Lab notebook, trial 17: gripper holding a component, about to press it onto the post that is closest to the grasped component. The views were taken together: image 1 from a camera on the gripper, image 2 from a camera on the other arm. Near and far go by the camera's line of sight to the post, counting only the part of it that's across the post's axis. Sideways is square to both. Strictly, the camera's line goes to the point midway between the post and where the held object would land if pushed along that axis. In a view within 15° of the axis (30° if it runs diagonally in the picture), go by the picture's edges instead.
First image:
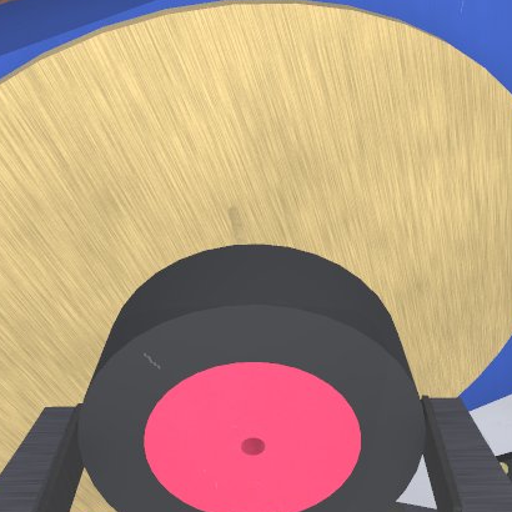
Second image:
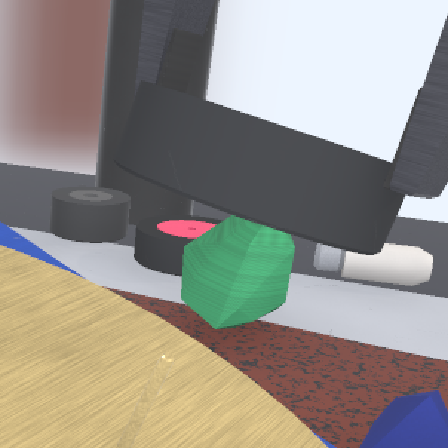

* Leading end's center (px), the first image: [254, 367]
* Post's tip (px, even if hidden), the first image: [250, 273]
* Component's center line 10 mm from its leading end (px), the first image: [253, 409]
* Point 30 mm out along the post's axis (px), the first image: [278, 371]
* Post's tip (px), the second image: [168, 356]
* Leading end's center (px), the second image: [242, 206]
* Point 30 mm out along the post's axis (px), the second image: [226, 240]
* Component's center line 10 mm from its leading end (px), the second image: [260, 160]
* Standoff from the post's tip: 34 mm
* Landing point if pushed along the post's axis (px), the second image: [178, 335]
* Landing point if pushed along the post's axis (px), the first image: [226, 252]

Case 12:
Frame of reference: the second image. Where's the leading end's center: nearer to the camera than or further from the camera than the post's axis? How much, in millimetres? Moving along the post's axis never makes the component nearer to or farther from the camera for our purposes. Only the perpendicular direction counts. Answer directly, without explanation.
11 mm further

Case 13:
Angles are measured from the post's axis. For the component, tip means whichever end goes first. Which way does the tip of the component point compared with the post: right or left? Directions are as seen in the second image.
Right

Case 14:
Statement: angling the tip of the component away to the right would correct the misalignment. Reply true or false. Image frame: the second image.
false

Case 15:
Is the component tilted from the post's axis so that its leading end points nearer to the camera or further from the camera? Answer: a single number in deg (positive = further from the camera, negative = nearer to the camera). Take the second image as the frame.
-16

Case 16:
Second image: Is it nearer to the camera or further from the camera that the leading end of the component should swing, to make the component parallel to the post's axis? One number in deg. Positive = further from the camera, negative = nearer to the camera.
+16
